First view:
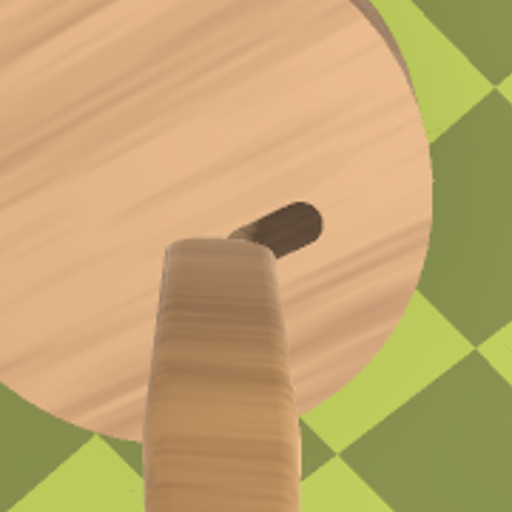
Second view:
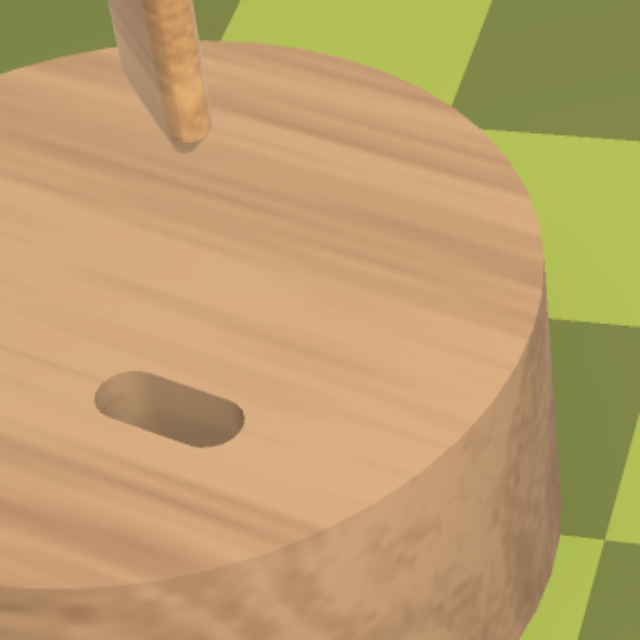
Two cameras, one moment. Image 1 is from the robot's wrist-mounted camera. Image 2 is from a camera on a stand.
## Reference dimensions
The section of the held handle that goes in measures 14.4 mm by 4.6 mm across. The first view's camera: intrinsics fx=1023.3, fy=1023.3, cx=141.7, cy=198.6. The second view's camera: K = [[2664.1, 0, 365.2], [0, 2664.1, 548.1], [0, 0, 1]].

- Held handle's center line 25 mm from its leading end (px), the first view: [220, 331]
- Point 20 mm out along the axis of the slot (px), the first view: [261, 280]
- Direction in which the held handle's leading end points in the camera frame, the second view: [0.07, 0.59, 0.81]
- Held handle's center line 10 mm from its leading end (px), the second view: [157, 47]
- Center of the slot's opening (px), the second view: [168, 408]
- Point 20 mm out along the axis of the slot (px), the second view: [137, 257]
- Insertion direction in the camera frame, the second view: [0.10, 0.69, 0.71]
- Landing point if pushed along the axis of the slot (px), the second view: [215, 352]
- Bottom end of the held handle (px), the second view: [172, 124]

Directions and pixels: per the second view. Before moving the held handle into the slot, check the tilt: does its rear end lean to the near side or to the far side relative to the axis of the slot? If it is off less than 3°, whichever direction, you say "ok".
Near side

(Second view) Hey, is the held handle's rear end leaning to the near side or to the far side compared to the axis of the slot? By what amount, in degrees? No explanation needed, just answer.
8° to the near side

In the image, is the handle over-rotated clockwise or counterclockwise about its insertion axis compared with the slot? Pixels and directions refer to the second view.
clockwise

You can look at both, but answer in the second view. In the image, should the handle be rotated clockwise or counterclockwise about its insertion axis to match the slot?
counterclockwise

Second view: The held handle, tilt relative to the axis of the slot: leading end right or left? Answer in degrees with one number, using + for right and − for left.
0
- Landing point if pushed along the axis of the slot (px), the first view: [244, 188]
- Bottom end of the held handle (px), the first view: [219, 247]
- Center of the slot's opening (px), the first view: [272, 236]

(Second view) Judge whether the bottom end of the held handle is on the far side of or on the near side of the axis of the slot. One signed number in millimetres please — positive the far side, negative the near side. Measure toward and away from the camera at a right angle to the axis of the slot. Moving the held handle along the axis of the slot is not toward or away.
+7.1

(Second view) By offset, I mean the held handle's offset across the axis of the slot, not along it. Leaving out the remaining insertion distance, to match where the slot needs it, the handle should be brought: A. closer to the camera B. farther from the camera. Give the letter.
A

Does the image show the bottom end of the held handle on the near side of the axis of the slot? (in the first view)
Yes

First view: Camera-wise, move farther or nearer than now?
Farther
